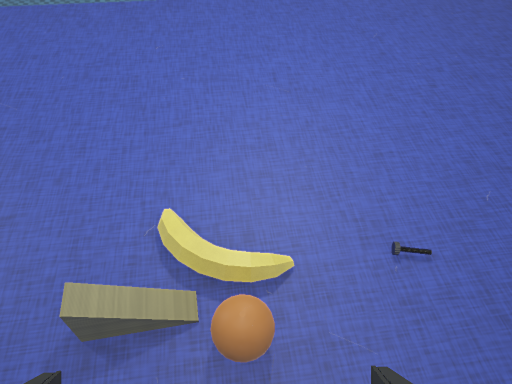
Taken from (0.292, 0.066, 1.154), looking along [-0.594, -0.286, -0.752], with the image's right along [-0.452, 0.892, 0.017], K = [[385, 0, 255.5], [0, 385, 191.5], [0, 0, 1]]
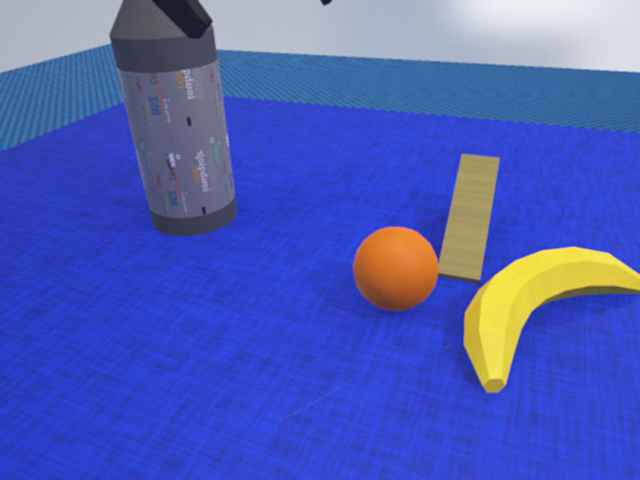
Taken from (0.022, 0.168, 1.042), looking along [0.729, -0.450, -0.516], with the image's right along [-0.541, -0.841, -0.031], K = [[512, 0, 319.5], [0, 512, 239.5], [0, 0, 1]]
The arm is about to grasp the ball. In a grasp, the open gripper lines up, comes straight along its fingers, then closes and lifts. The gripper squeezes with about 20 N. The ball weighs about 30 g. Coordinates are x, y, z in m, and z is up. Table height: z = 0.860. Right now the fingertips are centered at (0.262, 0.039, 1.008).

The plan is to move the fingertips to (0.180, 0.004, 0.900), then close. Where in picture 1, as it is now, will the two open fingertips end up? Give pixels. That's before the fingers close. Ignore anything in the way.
(166, 293) and (317, 291)

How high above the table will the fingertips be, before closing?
0.040 m

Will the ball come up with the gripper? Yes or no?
No

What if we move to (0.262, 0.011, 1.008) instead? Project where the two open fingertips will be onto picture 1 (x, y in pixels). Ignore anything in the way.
(5, 349) and (298, 344)
